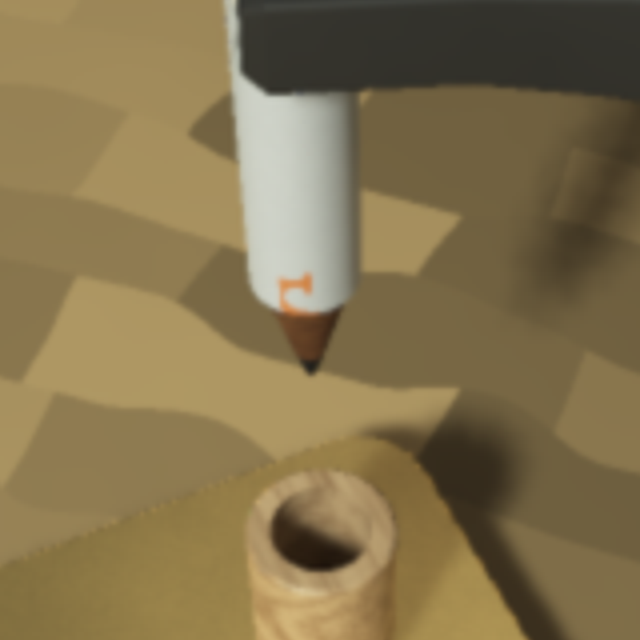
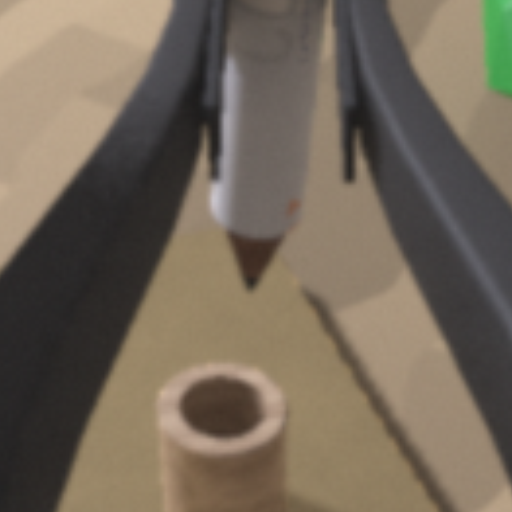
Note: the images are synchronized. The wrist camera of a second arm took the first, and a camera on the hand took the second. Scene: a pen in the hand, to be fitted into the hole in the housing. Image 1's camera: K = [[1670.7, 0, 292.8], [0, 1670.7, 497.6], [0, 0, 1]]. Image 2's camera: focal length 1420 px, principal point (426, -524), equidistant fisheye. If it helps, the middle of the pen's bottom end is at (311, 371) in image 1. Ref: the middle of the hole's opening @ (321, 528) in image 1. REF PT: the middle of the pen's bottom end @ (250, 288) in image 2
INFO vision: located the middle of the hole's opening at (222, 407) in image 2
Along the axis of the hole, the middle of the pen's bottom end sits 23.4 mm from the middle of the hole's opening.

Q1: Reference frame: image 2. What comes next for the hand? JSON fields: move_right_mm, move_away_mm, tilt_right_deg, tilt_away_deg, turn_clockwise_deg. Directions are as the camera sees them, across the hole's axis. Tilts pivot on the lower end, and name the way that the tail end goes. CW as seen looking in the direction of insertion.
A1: {"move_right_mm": -3.6, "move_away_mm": -0.2, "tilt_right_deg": -3, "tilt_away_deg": 0, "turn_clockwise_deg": 0}

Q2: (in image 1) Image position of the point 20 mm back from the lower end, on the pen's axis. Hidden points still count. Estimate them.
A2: (303, 225)

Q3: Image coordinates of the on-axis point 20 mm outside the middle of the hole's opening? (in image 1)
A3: (316, 419)

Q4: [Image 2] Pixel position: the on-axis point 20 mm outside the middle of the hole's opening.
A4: (221, 307)

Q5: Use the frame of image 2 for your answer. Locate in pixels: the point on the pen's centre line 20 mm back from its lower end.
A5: (261, 169)

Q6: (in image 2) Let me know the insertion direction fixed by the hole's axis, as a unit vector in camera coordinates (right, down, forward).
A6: [-0.07, 0.98, 0.21]

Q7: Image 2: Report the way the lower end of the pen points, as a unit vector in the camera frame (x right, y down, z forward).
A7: [-0.12, 0.97, 0.20]

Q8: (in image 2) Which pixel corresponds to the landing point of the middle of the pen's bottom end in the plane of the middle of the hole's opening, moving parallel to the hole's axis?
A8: (250, 406)

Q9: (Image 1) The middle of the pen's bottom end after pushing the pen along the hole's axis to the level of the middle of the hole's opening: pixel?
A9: (317, 502)
